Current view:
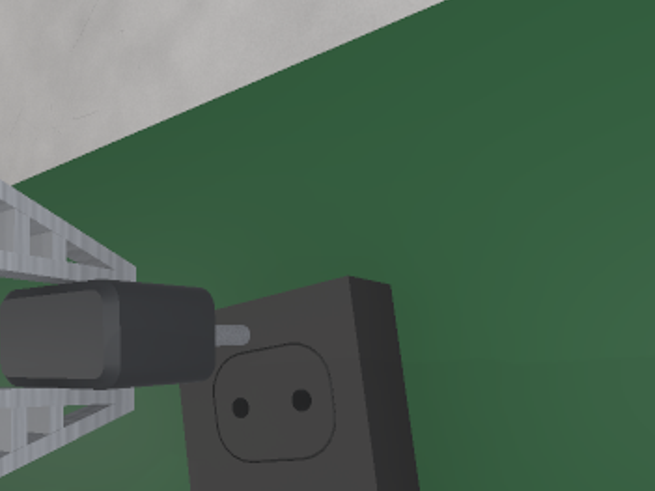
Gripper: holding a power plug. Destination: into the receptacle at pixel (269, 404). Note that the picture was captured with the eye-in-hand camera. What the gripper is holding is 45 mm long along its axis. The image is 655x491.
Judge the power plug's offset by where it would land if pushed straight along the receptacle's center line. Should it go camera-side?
No.
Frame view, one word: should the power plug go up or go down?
down
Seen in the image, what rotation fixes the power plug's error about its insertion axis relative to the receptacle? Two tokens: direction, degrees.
anticlockwise 8
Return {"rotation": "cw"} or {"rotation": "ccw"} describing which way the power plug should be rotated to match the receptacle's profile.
{"rotation": "ccw"}
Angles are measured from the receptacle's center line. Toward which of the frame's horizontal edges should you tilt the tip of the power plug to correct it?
Toward the bottom edge
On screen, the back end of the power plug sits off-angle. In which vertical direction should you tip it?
Up
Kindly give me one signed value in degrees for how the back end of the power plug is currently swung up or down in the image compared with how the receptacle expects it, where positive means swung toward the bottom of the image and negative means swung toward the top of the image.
+2°
